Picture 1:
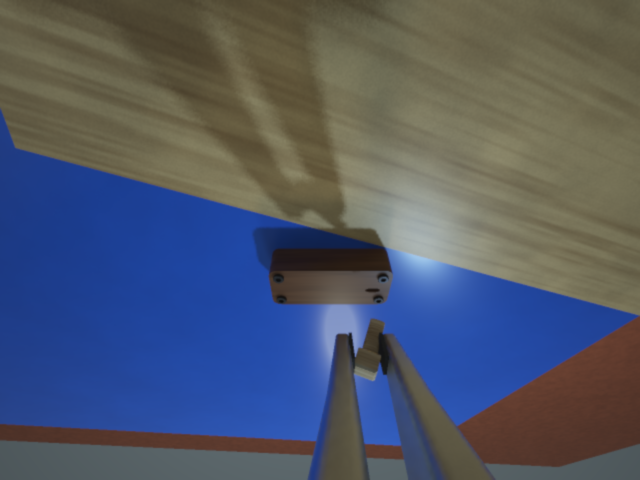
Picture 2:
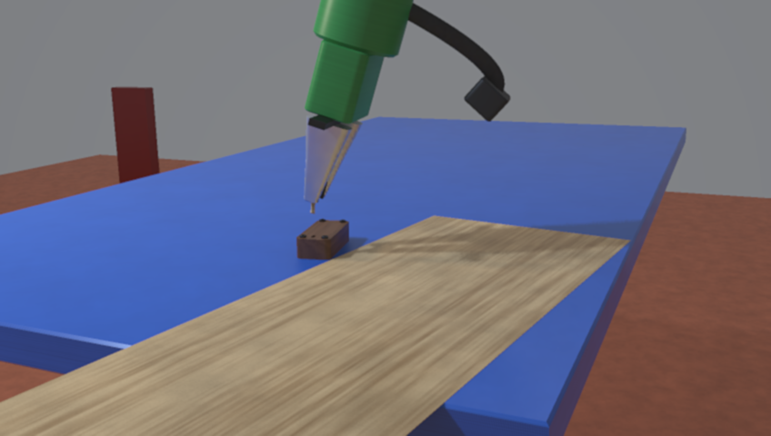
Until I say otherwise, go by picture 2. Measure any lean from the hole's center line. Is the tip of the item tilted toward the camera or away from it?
toward
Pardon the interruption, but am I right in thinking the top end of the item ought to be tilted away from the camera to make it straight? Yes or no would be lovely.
No
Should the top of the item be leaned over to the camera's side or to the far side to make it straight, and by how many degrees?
To the camera's side, 21 degrees.
